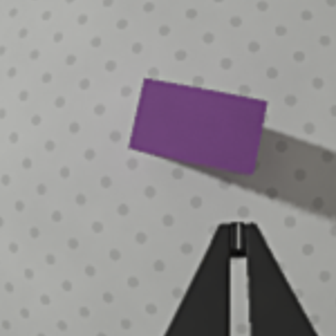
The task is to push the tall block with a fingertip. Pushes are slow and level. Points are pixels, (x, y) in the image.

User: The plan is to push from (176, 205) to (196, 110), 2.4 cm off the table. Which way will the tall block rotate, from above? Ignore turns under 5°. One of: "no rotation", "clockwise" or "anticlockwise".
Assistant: clockwise
